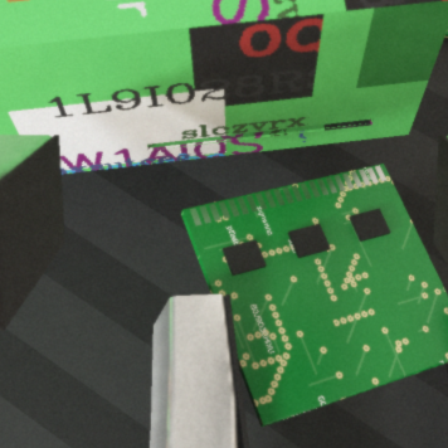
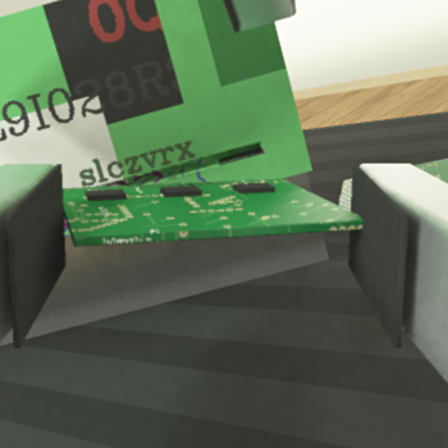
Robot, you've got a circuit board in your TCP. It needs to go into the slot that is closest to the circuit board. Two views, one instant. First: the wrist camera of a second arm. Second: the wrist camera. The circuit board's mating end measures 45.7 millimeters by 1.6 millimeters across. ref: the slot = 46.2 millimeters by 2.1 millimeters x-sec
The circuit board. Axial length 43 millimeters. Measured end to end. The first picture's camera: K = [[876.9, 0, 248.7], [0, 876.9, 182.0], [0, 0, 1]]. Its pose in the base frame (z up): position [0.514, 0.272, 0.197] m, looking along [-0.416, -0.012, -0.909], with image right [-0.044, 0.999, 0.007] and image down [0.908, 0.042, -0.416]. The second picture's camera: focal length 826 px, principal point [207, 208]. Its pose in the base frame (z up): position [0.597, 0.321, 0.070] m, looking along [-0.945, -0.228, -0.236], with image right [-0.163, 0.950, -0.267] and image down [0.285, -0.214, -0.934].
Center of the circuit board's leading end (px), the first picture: [286, 186]
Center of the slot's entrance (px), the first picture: [261, 134]
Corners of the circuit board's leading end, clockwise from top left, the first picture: [184, 208], [381, 163], [378, 167], [182, 212]
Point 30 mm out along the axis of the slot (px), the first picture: [282, 272]
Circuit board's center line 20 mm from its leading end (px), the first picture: [325, 275]
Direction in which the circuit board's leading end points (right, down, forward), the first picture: [-0.36, -0.85, 0.38]
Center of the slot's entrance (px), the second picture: [157, 175]
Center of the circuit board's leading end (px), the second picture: [172, 187]
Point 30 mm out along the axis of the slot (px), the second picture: [148, 210]
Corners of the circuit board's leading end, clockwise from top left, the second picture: [59, 188], [279, 178], [279, 186], [59, 196]
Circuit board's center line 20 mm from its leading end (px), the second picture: [194, 205]
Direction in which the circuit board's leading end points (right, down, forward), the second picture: [-0.23, -0.19, 0.96]
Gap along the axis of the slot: 12.0 mm
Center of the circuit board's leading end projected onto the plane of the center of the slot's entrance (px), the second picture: [174, 174]
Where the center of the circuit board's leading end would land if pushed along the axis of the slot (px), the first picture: [278, 134]

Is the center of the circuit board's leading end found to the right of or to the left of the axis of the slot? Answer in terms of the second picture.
Right

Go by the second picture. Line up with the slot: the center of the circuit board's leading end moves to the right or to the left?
Left

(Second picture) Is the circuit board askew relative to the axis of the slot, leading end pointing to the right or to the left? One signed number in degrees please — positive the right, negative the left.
-13.0

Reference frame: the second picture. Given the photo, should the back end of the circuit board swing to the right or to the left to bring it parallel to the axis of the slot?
Left

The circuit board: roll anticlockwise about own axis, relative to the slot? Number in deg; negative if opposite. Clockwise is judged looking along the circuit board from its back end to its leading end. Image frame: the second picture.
-15.5

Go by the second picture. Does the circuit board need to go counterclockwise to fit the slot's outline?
Yes

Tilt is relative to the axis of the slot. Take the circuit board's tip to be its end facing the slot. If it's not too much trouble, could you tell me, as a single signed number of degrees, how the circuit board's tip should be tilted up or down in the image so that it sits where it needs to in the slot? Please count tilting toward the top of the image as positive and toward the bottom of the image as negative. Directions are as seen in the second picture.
+3.0°

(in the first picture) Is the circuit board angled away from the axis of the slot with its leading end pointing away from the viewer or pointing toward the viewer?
Toward

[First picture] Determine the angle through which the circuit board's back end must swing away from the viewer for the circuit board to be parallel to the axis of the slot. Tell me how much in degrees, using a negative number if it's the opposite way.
-1.9
